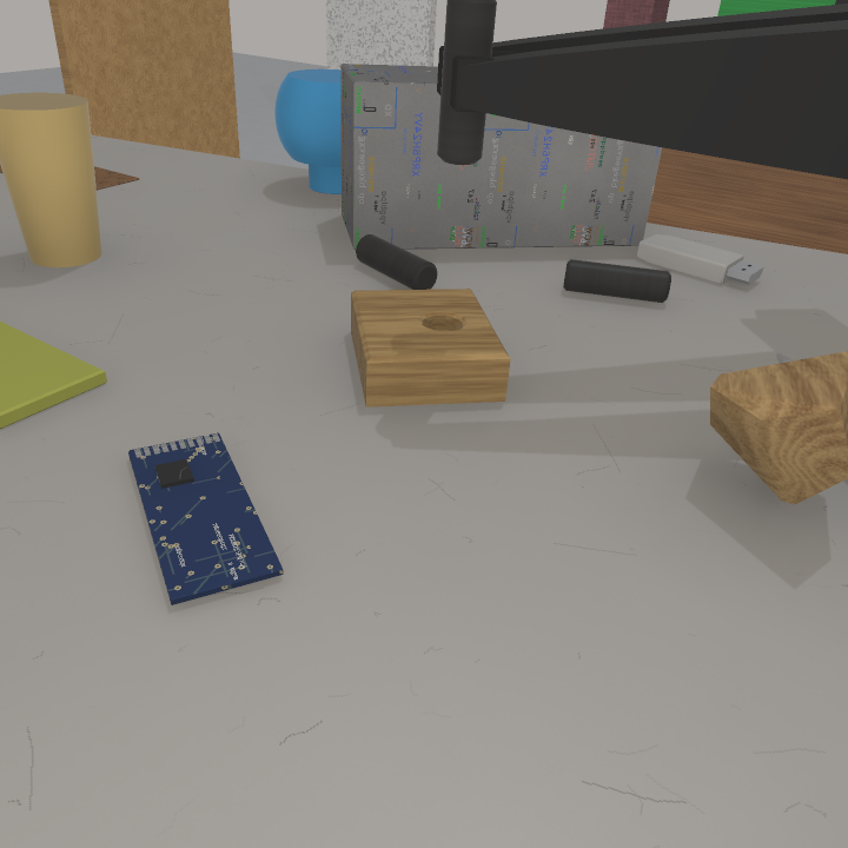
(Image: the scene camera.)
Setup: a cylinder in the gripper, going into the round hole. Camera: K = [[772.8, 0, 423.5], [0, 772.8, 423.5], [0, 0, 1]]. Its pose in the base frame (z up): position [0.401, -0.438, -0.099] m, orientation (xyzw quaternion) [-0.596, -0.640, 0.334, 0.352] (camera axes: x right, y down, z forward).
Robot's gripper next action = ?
Tilt the cylinder's upper end 3 deg further from the camera, pivoting on its lower end. Shift the cylinder 1.2 mm to the left and 2.0 mm further from the camera. Then slide it straight in.
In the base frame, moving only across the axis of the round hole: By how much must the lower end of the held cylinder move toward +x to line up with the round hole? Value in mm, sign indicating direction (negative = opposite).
-2.0
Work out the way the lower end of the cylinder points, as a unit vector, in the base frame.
[-0.05, -0.01, -1.00]
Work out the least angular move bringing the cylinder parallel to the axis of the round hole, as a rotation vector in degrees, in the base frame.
[0, -3, 0]
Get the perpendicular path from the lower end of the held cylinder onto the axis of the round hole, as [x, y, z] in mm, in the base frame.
[-2.0, -1.2, 0.0]
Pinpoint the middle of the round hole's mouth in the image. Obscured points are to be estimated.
(442, 320)
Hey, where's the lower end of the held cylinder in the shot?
(459, 159)
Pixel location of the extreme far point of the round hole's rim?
(443, 312)
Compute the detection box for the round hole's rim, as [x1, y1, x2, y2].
[422, 312, 463, 329]
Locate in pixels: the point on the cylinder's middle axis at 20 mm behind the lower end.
(466, 75)
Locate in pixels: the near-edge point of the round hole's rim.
(442, 329)
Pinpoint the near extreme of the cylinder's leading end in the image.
(458, 165)
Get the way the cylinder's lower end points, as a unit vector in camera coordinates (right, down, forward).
[-0.06, 0.82, 0.57]
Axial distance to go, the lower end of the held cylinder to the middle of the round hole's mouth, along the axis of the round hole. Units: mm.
45.5 mm
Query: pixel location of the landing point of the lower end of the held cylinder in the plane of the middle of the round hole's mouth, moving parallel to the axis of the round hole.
(446, 323)
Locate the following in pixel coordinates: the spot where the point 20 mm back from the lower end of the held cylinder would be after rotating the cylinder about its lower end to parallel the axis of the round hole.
(465, 74)
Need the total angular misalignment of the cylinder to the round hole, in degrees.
3
